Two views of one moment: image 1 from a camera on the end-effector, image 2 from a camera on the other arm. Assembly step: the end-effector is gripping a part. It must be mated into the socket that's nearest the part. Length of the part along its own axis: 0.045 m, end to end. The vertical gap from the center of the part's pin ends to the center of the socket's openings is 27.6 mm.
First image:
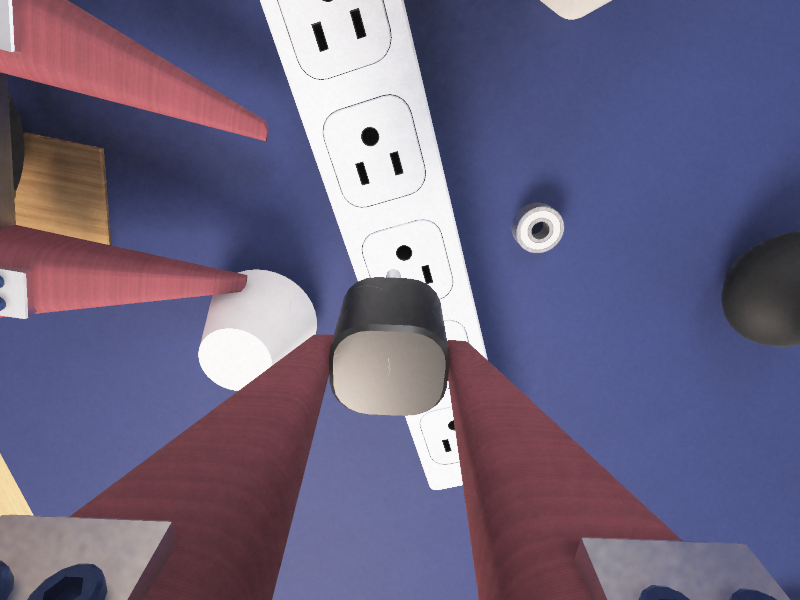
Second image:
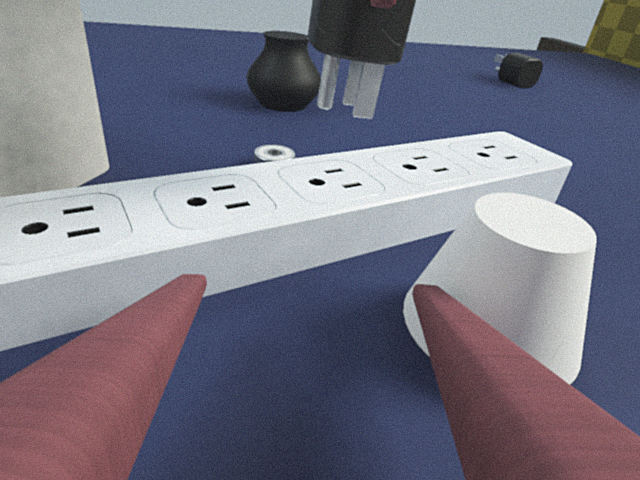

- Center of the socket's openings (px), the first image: (408, 266)
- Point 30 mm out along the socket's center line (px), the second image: (341, 96)
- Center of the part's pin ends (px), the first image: (392, 291)
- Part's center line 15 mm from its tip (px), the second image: (351, 60)
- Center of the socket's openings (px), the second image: (330, 179)

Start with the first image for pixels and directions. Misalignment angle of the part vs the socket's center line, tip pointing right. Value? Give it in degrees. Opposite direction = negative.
0
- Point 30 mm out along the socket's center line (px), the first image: (409, 297)
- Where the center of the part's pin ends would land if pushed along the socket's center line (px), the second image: (331, 186)
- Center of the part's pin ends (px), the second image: (341, 109)

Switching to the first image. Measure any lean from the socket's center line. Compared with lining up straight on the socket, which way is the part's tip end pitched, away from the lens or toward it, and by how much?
Toward the lens, 4°

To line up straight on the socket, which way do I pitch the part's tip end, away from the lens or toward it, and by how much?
Away from the lens, 4°

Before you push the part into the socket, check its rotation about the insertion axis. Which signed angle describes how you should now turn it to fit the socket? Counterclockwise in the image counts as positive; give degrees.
+19°
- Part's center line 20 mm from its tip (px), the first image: (391, 322)
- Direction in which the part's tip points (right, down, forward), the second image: [-0.16, 0.83, 0.53]
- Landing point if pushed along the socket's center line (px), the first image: (394, 264)
